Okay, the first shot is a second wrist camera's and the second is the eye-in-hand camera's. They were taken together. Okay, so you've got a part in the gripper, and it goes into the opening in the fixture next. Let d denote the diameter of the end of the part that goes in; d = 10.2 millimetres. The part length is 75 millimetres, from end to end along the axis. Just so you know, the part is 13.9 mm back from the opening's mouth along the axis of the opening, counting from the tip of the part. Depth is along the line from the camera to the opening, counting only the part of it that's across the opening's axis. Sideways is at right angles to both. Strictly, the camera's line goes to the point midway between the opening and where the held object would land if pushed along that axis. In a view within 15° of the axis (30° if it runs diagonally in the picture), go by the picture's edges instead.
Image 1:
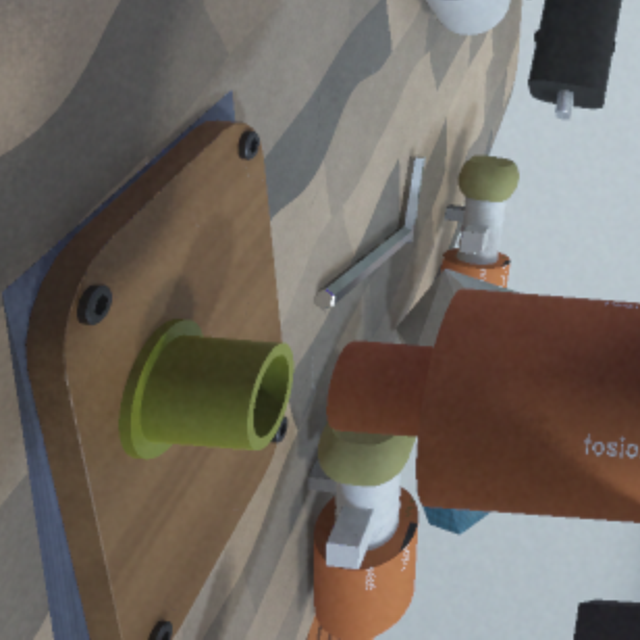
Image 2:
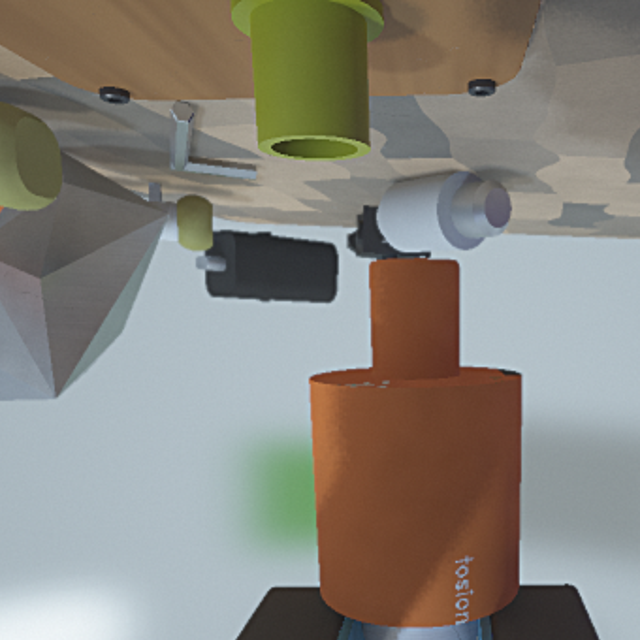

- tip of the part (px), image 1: [342, 384]
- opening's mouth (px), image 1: [271, 395]
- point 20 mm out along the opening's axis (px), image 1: [418, 407]
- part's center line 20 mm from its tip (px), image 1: [506, 397]
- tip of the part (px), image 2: [414, 261]
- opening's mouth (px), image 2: [314, 149]
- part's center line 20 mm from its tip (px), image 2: [417, 436]
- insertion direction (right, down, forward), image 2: [-0.01, -0.98, -0.21]
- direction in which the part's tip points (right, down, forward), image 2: [-0.01, -0.98, -0.21]
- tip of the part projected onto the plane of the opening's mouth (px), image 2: [411, 127]
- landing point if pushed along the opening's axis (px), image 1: [228, 375]

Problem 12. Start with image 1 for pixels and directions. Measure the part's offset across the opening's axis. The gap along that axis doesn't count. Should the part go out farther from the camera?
Yes

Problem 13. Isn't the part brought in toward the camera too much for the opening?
Yes
